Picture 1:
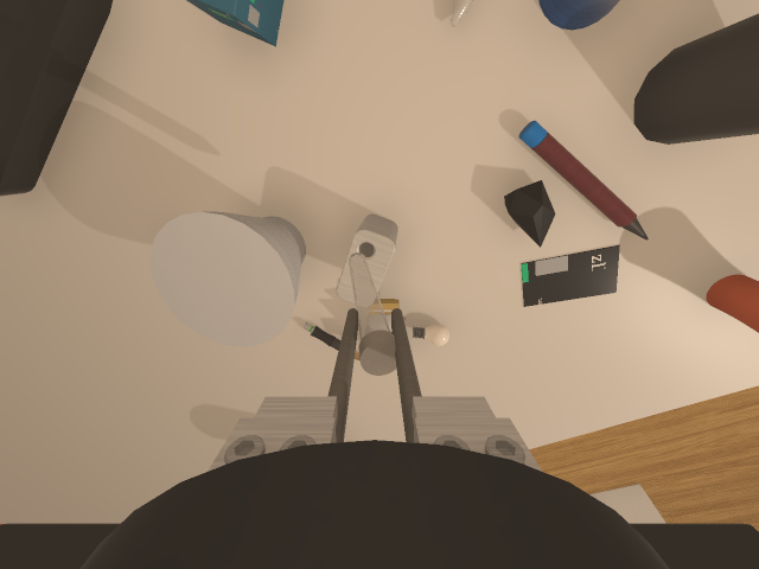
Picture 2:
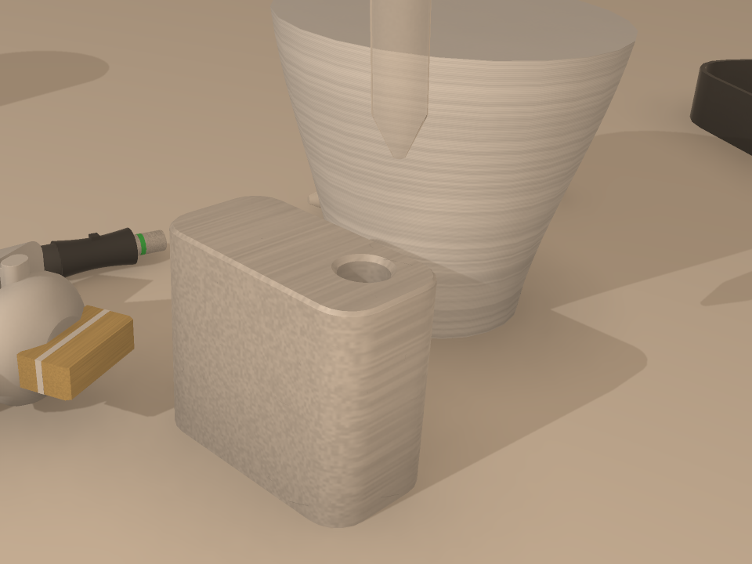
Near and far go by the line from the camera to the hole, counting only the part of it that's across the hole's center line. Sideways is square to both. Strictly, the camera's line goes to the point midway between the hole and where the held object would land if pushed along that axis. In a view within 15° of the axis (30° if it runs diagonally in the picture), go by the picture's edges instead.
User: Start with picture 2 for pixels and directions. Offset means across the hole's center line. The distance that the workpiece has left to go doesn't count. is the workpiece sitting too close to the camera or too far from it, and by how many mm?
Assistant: too far from the camera, 1.0 mm
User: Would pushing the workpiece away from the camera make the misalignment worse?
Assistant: Yes
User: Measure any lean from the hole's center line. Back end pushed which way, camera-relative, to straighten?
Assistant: Away from the camera.
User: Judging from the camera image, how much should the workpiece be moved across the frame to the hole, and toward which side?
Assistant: 5.8 mm toward the left
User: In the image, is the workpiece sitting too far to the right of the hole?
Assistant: Yes
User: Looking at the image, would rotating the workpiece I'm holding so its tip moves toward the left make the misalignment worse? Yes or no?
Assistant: No
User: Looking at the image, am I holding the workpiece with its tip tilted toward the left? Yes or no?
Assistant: No
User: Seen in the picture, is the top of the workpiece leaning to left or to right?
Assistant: left
